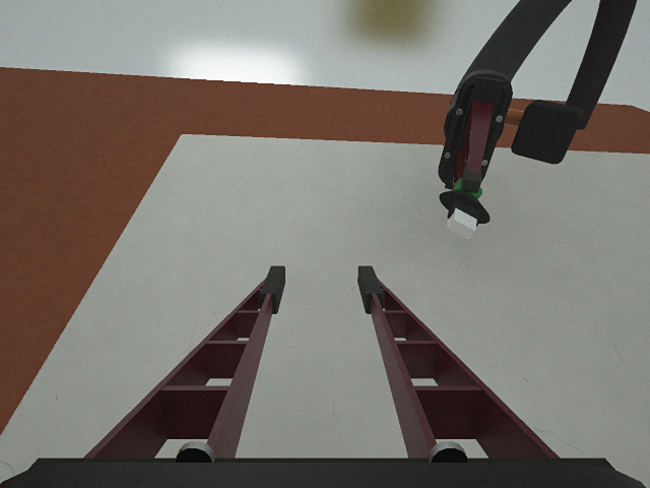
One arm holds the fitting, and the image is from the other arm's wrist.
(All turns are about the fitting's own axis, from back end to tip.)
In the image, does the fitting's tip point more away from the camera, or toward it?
Toward
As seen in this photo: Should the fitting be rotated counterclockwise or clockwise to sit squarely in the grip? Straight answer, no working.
Counterclockwise
